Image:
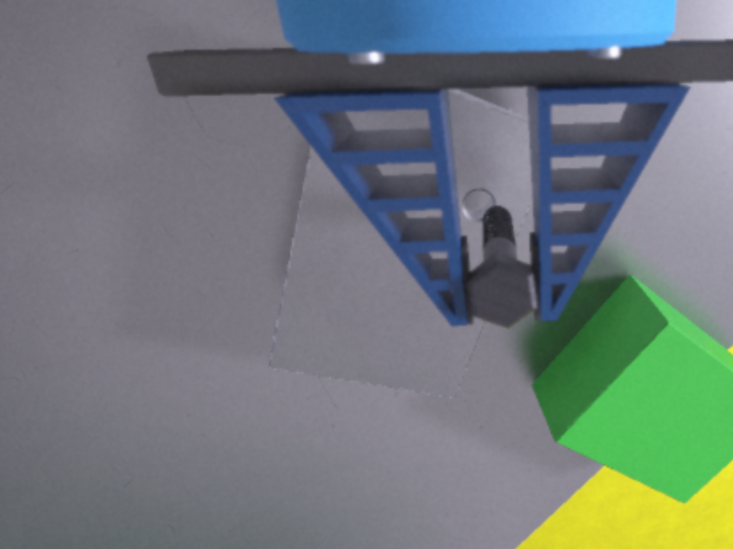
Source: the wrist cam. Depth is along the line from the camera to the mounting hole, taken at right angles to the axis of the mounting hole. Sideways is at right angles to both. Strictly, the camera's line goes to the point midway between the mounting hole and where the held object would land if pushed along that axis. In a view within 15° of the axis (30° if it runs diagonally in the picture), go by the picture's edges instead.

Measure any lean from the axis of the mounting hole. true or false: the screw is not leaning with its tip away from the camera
false
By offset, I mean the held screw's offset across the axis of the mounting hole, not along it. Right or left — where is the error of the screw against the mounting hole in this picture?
Right
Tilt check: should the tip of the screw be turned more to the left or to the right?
left
